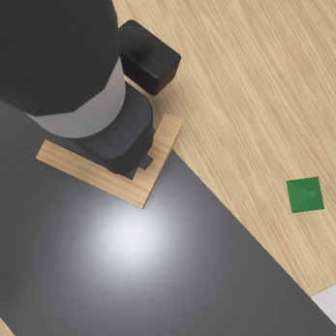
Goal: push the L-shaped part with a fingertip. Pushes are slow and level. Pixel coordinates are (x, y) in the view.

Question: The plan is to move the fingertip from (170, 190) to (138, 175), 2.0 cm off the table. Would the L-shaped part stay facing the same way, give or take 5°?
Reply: Yes.
